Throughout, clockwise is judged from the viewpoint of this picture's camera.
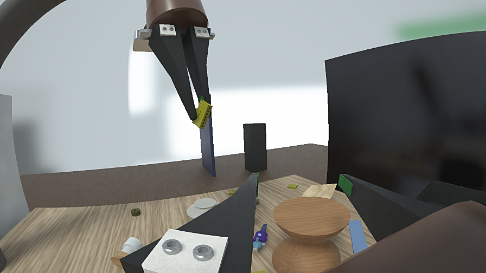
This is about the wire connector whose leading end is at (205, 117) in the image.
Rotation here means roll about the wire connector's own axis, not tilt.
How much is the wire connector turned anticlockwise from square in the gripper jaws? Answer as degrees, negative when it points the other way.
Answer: -22
